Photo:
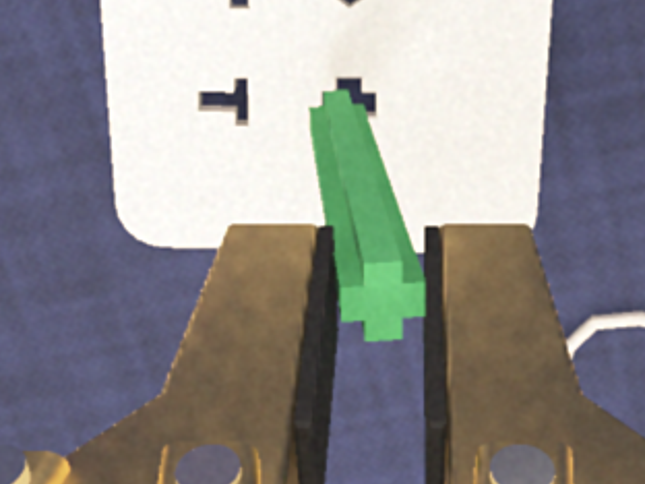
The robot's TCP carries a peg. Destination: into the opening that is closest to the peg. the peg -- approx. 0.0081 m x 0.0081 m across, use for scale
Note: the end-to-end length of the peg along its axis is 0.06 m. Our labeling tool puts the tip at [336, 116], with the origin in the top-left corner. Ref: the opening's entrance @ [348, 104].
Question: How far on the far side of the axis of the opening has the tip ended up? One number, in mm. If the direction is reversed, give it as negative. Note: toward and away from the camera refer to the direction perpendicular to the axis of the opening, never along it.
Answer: -0.3

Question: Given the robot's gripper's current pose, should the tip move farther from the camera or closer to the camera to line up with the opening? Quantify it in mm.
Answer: Farther, 0.3 mm

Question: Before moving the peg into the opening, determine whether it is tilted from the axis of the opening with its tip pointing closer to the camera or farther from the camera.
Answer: Farther

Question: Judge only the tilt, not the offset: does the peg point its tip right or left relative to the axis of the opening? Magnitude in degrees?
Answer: Left, 7.5°

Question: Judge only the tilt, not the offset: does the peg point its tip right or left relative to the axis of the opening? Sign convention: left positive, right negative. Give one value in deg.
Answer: 7.5

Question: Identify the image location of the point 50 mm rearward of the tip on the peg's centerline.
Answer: [372, 259]

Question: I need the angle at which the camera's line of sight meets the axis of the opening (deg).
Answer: 18.0°

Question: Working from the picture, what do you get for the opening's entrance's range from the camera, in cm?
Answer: 16.2 cm

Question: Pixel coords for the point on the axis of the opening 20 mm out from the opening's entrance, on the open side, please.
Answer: [340, 149]

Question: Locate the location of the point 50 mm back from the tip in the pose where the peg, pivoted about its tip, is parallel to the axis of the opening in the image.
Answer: [304, 271]

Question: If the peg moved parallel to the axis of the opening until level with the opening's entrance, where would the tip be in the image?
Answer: [339, 101]
